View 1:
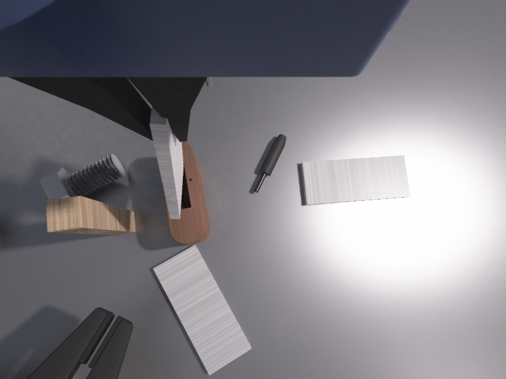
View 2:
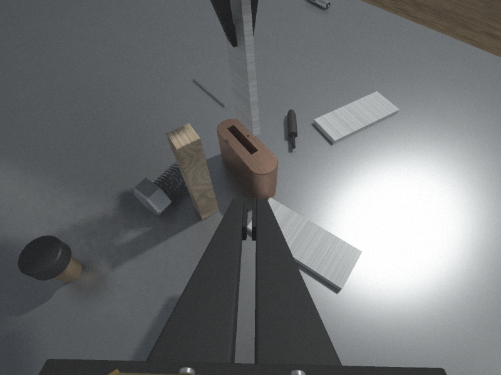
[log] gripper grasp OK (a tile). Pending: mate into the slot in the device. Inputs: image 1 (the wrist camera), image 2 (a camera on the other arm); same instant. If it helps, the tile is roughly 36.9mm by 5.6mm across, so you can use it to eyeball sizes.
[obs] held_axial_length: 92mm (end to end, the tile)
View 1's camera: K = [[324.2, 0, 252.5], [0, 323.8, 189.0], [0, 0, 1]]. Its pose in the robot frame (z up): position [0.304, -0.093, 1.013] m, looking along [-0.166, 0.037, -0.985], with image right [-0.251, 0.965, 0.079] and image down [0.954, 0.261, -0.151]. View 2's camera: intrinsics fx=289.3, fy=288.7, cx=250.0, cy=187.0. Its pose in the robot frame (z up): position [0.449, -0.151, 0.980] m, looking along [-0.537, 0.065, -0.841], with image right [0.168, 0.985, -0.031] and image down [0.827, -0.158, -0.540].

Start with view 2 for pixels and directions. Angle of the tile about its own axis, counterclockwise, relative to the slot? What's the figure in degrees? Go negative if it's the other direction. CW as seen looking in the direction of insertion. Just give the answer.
-11
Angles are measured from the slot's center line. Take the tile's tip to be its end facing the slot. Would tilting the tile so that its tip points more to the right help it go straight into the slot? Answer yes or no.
no
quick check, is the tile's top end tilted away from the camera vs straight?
yes
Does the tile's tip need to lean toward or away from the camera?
It needs to lean away from the camera.
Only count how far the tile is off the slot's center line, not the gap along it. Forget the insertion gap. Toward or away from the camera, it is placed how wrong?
Too much toward the camera
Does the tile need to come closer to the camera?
No.
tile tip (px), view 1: (177, 191)
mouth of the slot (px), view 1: (181, 181)
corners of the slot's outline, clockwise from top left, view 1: (171, 155), (182, 154), (191, 207), (180, 209)
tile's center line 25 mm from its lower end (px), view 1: (174, 171)
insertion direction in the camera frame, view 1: [-0.08, 0.15, 0.99]
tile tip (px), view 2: (247, 125)
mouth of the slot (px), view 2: (242, 139)
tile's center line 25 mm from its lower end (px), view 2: (244, 95)
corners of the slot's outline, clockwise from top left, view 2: (226, 128), (233, 124), (258, 150), (251, 154)
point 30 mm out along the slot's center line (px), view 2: (240, 114)
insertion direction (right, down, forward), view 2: [0.03, 0.54, 0.84]
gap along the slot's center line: 26 mm
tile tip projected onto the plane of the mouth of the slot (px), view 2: (248, 147)
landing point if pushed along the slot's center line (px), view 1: (182, 196)
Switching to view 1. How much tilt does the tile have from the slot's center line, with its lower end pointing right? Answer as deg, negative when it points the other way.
-4
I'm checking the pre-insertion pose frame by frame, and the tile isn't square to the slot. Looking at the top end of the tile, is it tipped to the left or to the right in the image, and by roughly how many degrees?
To the right, about 4°
